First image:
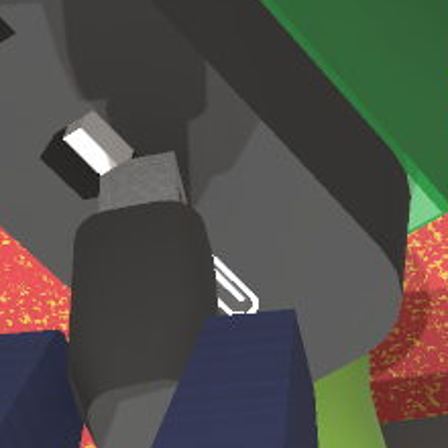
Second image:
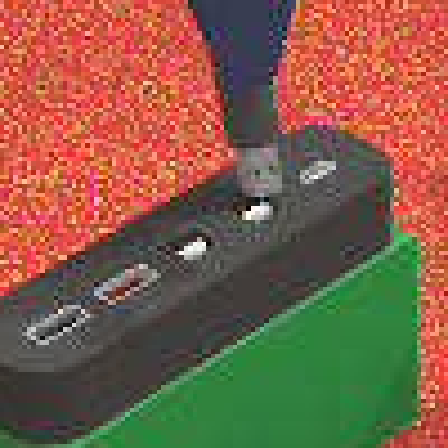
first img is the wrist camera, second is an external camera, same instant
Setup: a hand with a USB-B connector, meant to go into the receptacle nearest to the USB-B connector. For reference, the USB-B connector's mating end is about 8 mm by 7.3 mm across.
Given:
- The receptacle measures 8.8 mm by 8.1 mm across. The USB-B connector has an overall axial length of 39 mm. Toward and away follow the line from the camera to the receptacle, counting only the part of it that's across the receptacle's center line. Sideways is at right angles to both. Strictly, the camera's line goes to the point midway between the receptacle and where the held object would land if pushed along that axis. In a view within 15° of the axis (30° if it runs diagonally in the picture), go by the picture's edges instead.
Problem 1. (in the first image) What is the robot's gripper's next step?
Swing the USB-B connector's tail end 7 degrees left and 10 degrees to the far side, pivoting on its tip. Turn it 28 degrees counterclockwise, as seen from its tail end. Move the USB-B connector 5.5 mm left and 1.0 mm to the near side. Then push it straight in.
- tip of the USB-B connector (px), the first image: [145, 192]
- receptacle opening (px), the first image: [93, 160]
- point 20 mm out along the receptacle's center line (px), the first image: [48, 287]
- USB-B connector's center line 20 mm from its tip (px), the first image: [146, 297]
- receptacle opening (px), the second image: [255, 207]
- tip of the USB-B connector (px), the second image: [264, 189]
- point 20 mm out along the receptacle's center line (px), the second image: [252, 128]
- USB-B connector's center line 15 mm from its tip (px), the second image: [251, 126]
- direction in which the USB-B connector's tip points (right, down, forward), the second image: [0.19, 0.92, 0.34]
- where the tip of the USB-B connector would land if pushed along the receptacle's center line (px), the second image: [265, 193]
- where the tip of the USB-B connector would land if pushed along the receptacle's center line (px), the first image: [147, 185]
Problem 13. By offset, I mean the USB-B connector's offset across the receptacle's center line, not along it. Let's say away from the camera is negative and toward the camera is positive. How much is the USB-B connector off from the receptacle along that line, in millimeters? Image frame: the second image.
-5.2 mm
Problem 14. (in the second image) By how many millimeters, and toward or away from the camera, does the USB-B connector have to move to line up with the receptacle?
5.2 mm toward the camera.
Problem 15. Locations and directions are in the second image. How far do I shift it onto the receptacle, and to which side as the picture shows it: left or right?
2.1 mm to the left
